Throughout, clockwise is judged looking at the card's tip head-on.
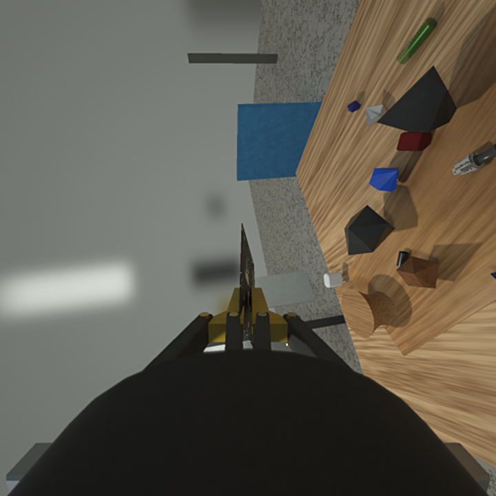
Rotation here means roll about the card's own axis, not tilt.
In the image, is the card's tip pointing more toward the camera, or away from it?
Away
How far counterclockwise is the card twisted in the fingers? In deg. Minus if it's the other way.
-11.7
